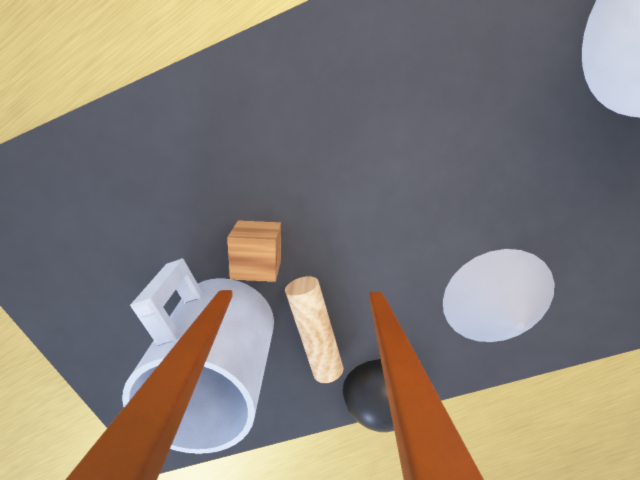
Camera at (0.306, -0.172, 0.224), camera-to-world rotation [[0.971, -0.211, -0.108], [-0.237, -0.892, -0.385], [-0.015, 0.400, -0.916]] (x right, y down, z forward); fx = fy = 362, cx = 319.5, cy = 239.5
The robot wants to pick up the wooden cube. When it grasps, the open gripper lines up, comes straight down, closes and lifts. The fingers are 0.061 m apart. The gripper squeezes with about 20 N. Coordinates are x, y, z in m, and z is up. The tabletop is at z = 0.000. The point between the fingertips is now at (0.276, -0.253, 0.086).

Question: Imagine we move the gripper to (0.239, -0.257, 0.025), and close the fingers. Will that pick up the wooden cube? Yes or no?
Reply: Yes

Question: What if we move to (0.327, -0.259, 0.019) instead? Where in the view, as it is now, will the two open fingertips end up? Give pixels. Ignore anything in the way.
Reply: (341, 224) and (442, 226)

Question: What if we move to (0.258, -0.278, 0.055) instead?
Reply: (230, 306) and (340, 308)

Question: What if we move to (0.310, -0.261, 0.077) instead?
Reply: (311, 281) and (442, 283)

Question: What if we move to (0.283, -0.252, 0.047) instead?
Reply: (261, 250) and (374, 252)

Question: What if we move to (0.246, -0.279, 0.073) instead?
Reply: (201, 332) and (319, 333)

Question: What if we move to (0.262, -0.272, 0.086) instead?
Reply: (217, 332) and (347, 334)

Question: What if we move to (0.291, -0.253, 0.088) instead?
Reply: (264, 288) and (404, 290)

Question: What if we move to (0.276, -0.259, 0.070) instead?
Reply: (244, 284) and (367, 286)
